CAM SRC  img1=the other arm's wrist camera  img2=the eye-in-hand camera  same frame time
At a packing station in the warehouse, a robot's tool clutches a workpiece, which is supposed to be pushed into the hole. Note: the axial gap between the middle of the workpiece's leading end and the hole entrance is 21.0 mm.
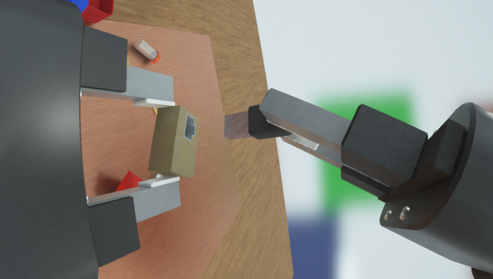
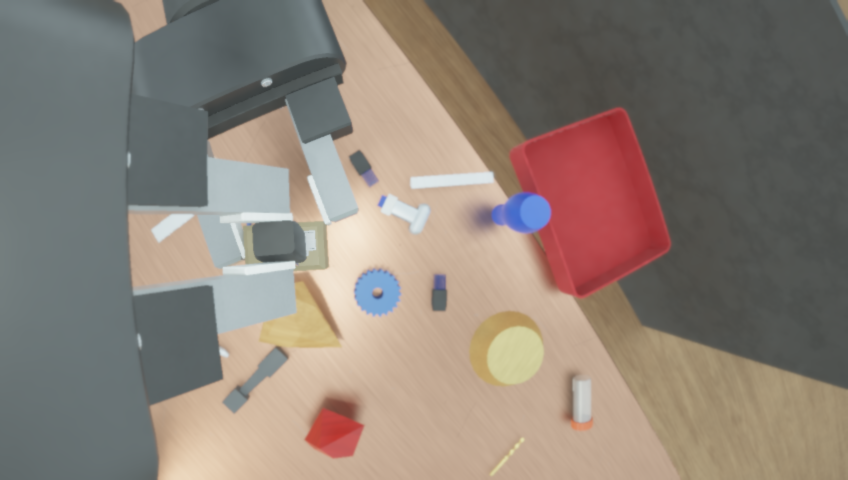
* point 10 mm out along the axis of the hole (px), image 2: (295, 241)

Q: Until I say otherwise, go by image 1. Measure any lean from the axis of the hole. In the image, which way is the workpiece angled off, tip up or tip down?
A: Tip down

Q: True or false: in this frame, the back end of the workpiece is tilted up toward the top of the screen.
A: True
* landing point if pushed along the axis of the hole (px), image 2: (300, 250)

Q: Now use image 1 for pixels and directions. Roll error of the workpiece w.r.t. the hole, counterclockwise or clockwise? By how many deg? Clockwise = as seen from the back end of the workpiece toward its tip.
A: counterclockwise, 2 deg
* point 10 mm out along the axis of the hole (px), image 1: (205, 126)
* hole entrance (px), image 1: (189, 127)
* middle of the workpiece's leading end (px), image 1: (227, 127)
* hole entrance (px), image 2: (299, 241)
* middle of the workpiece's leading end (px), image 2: (291, 251)
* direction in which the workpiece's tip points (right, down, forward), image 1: [-0.89, 0.13, 0.45]
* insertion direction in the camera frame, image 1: [-0.94, 0.04, 0.34]

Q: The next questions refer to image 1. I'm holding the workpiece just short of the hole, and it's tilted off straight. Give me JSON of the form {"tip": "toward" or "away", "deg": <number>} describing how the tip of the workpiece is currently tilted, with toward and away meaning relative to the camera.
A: {"tip": "away", "deg": 7}

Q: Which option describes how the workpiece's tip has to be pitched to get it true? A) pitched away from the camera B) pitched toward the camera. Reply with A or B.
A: B
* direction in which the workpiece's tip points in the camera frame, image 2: [-0.14, 0.15, 0.98]
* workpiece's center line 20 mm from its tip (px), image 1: (262, 121)
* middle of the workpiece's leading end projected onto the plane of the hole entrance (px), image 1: (192, 129)

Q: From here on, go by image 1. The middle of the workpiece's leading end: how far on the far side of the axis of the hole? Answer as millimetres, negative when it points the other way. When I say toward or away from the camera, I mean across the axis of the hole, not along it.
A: 4

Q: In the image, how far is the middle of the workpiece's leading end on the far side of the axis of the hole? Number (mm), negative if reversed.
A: 4
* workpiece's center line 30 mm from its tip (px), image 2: (277, 241)

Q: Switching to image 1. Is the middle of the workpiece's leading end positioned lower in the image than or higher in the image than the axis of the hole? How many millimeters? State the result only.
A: lower, 1 mm

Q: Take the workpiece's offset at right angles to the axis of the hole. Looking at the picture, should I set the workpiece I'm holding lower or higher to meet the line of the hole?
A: higher
